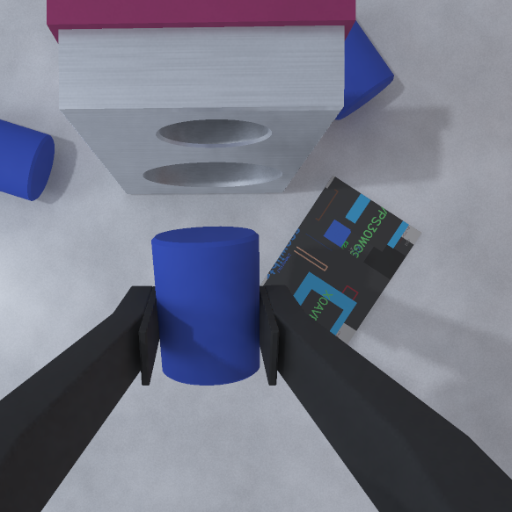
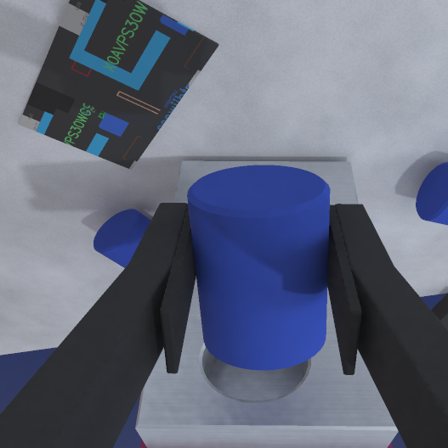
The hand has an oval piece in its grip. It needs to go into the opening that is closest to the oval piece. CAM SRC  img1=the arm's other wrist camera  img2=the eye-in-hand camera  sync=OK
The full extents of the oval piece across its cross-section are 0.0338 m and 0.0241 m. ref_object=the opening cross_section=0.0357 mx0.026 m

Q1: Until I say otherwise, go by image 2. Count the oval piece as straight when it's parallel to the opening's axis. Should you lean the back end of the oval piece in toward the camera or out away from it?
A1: toward
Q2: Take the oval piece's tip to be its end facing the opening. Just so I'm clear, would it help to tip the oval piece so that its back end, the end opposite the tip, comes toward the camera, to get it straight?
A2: Yes
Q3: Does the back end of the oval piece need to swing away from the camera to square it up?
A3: No
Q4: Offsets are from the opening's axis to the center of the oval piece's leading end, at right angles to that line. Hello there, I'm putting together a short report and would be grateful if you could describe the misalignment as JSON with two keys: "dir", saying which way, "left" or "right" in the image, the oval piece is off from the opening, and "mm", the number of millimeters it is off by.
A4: {"dir": "right", "mm": 2.9}
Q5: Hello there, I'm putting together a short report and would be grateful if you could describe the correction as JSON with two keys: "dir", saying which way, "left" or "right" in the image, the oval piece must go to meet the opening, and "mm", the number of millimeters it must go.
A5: {"dir": "left", "mm": 2.9}
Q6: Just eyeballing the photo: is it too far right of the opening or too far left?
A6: It's too far right.
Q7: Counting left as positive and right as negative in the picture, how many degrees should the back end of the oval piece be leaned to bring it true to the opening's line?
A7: -2°
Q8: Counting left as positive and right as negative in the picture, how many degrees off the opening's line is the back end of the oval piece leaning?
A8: 2°
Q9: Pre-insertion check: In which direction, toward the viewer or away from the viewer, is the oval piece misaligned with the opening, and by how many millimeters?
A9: Toward the viewer, 7.3 mm
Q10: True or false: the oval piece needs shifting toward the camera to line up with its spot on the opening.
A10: False
